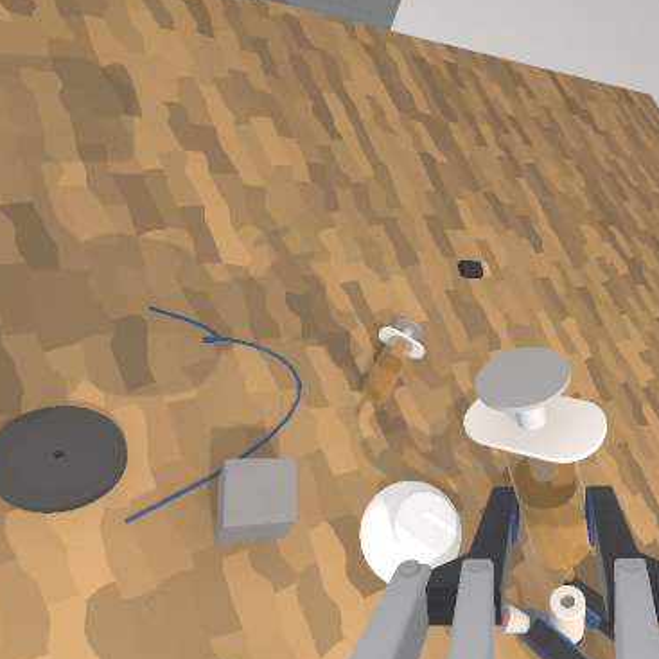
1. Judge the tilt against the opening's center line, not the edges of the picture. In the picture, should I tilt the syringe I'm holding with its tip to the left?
Yes

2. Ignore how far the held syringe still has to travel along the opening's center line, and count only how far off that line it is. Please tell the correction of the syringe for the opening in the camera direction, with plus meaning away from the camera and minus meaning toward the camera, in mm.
-3 mm
